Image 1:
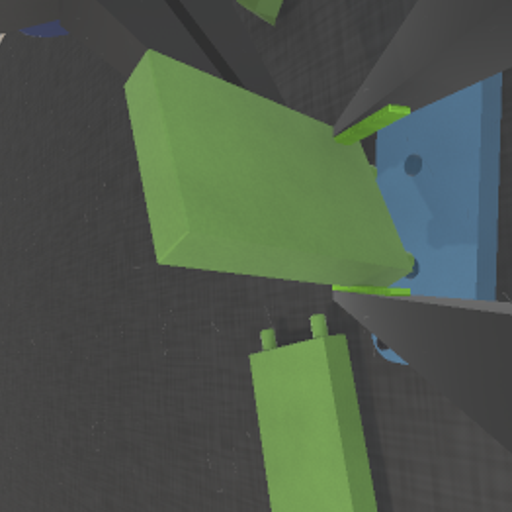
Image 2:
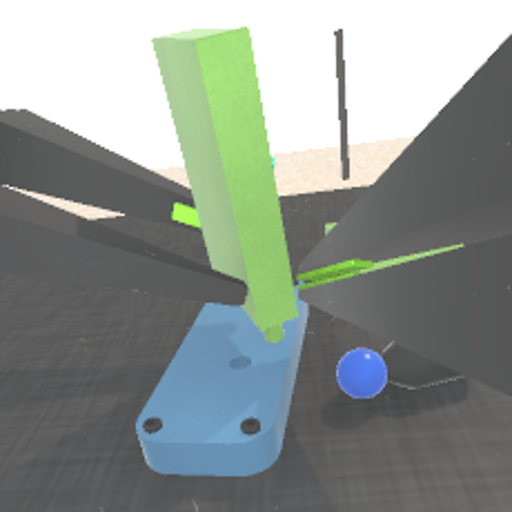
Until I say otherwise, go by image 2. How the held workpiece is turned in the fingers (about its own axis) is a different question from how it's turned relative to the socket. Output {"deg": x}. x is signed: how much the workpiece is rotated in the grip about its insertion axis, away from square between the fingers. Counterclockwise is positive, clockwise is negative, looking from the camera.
{"deg": 29}
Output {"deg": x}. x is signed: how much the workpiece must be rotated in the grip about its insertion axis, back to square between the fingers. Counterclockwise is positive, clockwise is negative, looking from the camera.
{"deg": -29}
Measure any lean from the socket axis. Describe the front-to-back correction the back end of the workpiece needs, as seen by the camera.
Leaning away from the camera
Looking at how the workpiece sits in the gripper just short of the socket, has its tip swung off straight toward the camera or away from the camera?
Its tip has swung 4° away from the camera.
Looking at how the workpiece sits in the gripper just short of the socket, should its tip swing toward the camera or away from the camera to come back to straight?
Its tip should swing 4° toward the camera.
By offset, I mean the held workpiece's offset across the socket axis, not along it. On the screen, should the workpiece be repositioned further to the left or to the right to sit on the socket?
It should be repositioned further to the left.
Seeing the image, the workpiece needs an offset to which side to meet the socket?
The left
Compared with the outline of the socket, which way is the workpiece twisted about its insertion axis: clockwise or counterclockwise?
It's twisted counterclockwise.
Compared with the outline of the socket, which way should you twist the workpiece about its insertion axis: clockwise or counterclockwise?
Twist it clockwise.
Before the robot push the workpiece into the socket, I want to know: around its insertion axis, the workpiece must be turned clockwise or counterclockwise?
Clockwise
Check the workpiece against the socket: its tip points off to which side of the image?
Right
